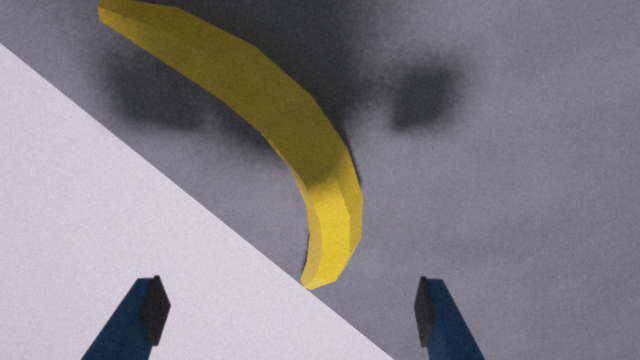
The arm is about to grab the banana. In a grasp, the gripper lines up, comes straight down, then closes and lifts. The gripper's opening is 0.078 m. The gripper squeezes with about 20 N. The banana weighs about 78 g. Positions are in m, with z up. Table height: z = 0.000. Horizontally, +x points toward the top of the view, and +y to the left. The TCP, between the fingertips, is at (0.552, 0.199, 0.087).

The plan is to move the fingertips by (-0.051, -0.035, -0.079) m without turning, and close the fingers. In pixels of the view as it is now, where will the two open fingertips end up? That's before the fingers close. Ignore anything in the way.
(296, 224) and (443, 224)

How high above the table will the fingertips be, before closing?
0.008 m

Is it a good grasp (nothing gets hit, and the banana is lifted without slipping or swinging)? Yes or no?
Yes
